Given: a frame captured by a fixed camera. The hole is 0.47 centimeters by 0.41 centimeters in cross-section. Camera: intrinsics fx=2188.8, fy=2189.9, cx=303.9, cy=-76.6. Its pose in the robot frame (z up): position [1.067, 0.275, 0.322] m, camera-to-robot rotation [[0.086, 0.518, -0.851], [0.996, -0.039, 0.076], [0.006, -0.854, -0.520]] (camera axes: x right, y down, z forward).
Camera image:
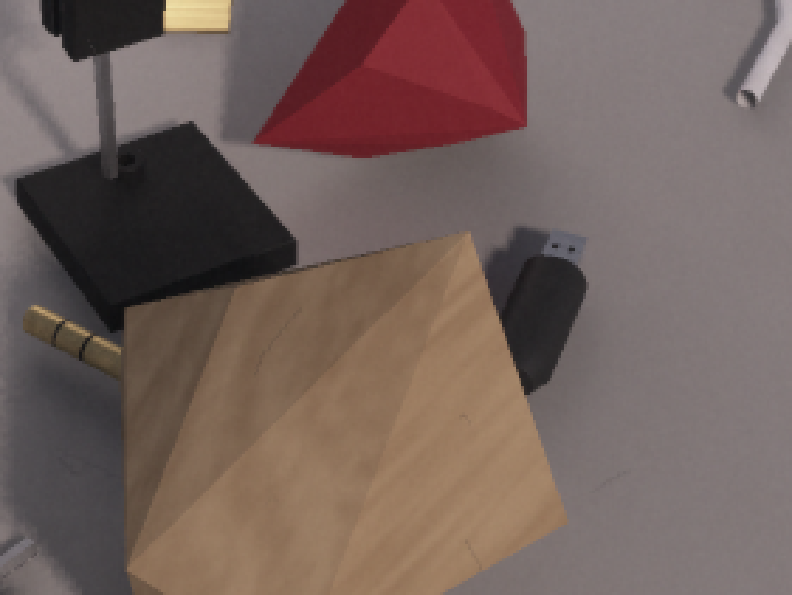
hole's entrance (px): [125, 159]
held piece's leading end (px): [110, 174]
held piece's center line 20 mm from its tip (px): [105, 108]
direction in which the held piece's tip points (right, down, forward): [0.00, 0.80, 0.60]
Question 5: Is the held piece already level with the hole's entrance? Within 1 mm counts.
yes
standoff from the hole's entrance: 0.3 mm
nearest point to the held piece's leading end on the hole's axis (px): [125, 158]
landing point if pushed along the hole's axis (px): [110, 175]
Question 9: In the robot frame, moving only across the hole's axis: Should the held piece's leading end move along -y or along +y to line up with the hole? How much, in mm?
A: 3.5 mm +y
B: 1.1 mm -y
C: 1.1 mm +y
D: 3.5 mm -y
A
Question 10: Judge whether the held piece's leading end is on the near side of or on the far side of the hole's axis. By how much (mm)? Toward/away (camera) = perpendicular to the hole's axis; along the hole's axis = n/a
5.7 mm to the near side
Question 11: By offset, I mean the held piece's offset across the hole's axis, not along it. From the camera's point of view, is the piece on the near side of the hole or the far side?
The near side.
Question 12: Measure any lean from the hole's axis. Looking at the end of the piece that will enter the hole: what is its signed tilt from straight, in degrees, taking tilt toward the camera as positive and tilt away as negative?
-6°
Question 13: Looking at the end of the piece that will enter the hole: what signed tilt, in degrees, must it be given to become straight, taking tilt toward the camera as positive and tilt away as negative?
6°
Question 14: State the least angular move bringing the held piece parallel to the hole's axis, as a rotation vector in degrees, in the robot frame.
[-1, -6, 0]
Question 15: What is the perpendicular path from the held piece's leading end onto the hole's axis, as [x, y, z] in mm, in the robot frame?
[-5.8, 3.5, 0.0]
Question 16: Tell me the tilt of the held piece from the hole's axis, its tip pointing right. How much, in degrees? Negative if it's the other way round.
1
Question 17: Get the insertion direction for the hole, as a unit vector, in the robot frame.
[0.00, 0.00, -1.00]
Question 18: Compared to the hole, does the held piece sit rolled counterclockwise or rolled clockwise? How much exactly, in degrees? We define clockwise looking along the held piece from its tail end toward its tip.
Hard to tell from this view: somewhere between 37° clockwise and 25° counterclockwise. A closer look or another angle would help.
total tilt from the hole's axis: 6°
